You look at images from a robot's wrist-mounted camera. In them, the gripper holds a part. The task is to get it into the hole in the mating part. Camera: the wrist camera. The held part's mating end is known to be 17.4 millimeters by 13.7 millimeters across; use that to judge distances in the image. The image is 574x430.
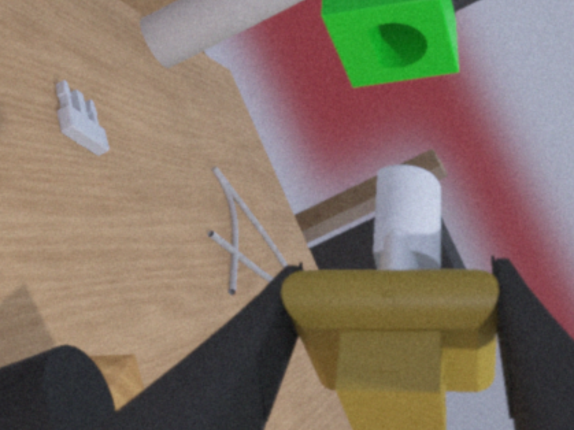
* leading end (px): x=402, y=185
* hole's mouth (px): x=393, y=46
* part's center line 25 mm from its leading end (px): x=399, y=284
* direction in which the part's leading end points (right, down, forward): [0.05, -0.80, 0.60]
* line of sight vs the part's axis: 57 degrees

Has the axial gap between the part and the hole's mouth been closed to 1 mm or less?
no
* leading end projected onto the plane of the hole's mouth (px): x=401, y=53
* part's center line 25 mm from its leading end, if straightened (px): x=403, y=286

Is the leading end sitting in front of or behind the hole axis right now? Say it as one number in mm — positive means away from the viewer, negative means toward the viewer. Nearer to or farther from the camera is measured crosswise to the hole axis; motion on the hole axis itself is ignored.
3.0

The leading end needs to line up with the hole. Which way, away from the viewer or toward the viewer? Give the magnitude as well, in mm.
3.0 mm toward

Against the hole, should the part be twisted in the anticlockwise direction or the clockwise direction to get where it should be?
anticlockwise

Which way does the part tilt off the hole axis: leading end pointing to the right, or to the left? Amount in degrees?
2 degrees right

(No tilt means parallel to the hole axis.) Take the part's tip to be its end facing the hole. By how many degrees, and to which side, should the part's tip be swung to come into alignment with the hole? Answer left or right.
2 degrees, left

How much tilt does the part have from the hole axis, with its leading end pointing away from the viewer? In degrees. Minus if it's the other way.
2
